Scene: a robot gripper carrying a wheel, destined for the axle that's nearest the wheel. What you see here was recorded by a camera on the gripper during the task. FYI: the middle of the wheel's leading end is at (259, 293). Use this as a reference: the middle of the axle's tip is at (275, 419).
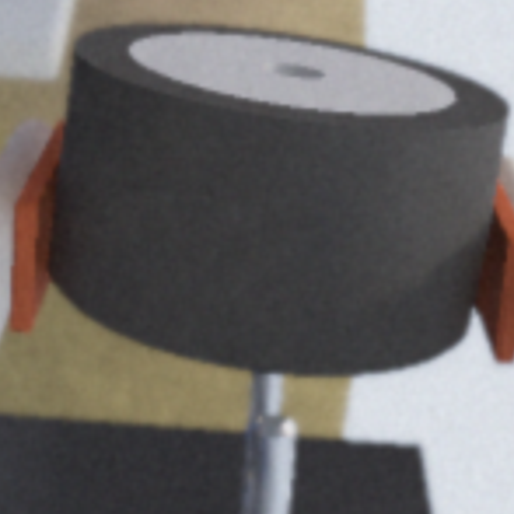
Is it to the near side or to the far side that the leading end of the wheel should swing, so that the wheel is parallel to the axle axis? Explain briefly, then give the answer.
Leading end at (259, 293)
10 mm back along its center line: (276, 183)
If it were straight, that would be at (268, 185)
The difference has a component of 2.6 px to the far side
At about 3.88 px/mm, that's 2.6 / 3.88 = 0.7 mm
Its rear end leans asin(0.7 / 10) = 4° that way, so its leading end points to the near side
Answer: Far side
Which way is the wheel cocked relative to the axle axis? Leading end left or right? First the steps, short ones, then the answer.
Leading end at (259, 293)
10 mm back along its center line: (276, 183)
If it were straight, that would be at (268, 185)
The difference has a component of 7.5 px right
At about 11.71 px/mm, that's 7.5 / 11.71 = 0.6 mm
Its rear end leans asin(0.6 / 10) = 3° that way, so its leading end points left
Answer: Left
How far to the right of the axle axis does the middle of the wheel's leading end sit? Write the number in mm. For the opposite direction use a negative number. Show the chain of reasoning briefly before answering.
Leading end at (259, 293), axle at (275, 419)
Gap along the axis ≈ 12.7 mm
Pushed straight on, it lands at (248, 424)
Its miss has a component of 25.9 px left
Scale that way ≈ 11.14 px/mm
Offset = 25.9 / 11.14 = 2.3 mm
Answer: -2.3
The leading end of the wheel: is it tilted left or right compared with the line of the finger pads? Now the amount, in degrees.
Left, 4°
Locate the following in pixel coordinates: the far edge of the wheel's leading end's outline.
(265, 230)
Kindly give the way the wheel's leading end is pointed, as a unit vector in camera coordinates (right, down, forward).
[-0.15, 0.97, 0.21]
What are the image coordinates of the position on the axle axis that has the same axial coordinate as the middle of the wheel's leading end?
(286, 290)
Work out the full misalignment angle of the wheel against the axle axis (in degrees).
5°
